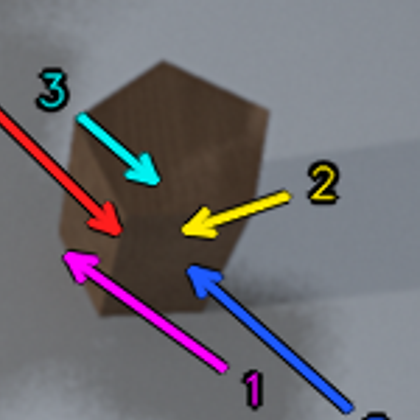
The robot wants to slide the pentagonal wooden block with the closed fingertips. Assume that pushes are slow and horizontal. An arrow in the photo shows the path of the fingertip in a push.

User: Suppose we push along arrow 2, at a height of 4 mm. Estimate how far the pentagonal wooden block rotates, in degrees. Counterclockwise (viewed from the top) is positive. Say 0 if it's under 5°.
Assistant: 0
